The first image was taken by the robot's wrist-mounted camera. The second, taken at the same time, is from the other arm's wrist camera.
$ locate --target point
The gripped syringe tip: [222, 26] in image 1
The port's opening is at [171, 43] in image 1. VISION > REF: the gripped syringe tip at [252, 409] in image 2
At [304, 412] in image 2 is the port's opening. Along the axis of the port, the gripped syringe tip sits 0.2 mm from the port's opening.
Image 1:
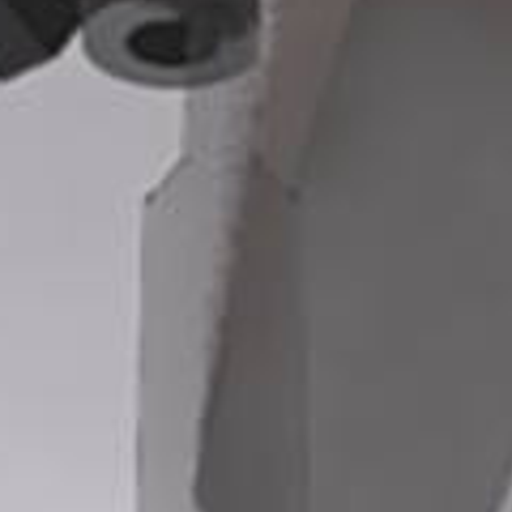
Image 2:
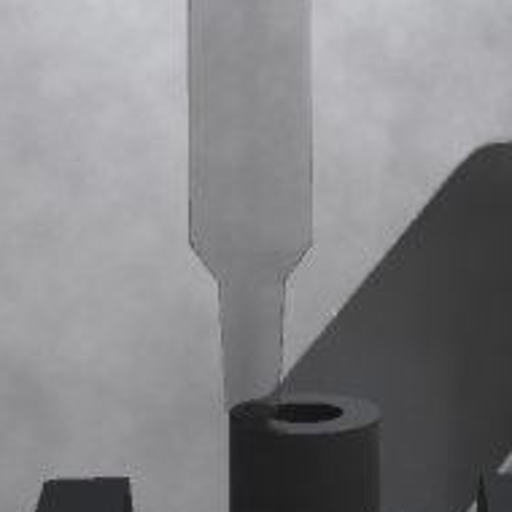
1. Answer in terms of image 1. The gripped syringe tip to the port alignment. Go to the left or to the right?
Left

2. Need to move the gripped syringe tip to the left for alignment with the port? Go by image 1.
Yes

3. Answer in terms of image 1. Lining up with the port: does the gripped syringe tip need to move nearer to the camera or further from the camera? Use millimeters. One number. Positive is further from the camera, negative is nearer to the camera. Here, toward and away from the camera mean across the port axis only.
2.5

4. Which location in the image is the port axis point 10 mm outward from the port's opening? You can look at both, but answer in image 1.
[169, 181]

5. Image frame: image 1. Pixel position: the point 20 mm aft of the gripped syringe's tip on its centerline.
[222, 314]

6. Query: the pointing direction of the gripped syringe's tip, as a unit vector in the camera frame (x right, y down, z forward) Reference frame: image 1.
[0.00, -0.91, 0.42]

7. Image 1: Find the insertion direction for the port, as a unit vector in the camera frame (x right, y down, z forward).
[0.00, -0.91, 0.42]

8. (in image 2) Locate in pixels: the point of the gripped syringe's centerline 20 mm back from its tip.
[250, 153]

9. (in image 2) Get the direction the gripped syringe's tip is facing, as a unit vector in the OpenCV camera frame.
[0.01, 1.00, -0.01]

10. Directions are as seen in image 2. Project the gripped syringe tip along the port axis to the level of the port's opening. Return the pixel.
[252, 411]

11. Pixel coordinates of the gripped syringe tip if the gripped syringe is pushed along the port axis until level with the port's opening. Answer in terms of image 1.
[222, 24]
